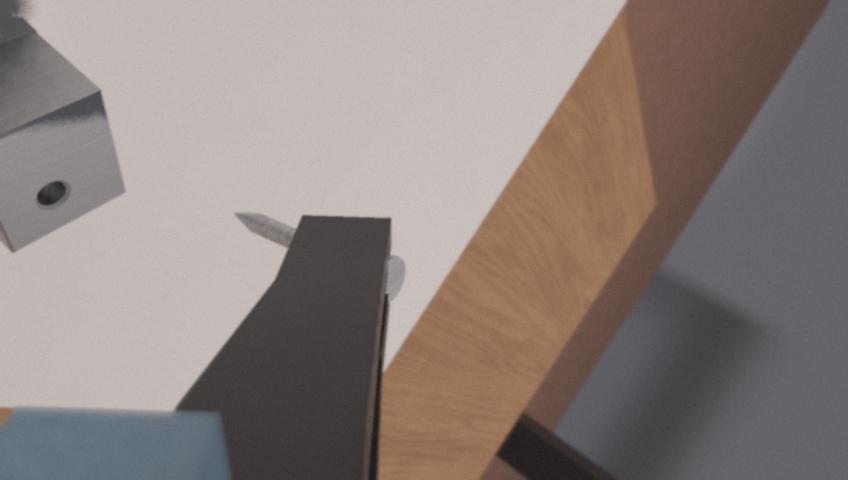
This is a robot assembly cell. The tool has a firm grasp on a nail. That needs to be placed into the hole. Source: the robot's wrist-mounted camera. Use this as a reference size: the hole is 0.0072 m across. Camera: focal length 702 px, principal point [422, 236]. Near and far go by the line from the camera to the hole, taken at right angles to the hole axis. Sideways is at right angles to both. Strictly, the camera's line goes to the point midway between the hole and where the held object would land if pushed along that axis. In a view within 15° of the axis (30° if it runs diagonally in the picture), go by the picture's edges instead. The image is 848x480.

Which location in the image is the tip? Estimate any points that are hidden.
[235, 213]
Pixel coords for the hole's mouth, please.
[53, 195]
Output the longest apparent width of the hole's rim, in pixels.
32
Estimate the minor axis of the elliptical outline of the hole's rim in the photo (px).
21
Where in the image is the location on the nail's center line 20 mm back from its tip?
[297, 241]
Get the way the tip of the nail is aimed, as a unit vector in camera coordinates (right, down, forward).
[-0.81, -0.31, 0.50]
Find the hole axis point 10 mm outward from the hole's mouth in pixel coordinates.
[77, 219]
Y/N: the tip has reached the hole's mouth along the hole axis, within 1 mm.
no
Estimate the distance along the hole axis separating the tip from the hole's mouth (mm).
40.2
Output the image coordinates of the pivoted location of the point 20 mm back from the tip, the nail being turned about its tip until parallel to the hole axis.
[294, 266]
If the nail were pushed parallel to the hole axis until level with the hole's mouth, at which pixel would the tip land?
[130, 120]
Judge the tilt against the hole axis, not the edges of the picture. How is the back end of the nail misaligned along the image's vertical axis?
Tilted up
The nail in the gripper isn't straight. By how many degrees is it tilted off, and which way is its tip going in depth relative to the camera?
15°, tip away from the camera
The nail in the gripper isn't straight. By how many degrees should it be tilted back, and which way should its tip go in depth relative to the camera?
15°, tip toward the camera
